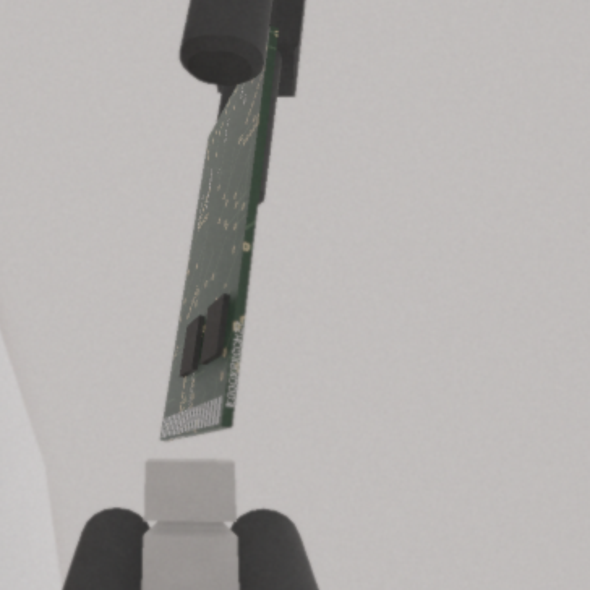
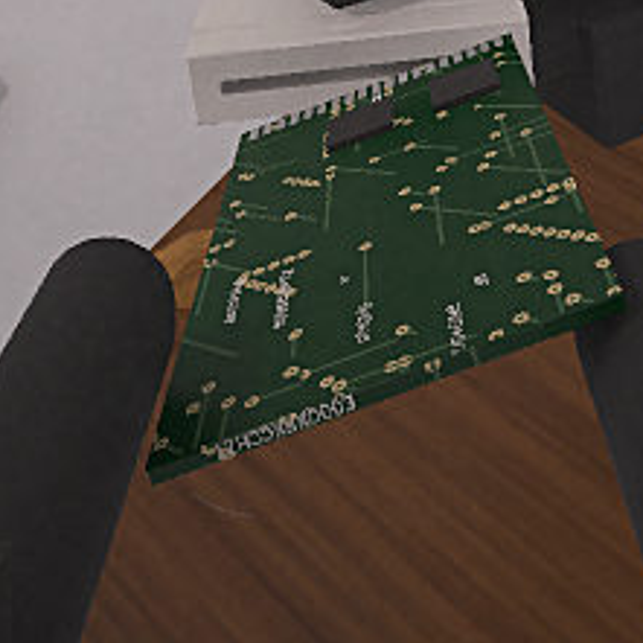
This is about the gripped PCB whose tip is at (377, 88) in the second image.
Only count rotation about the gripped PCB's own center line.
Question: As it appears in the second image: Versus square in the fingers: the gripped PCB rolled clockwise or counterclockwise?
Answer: Counterclockwise
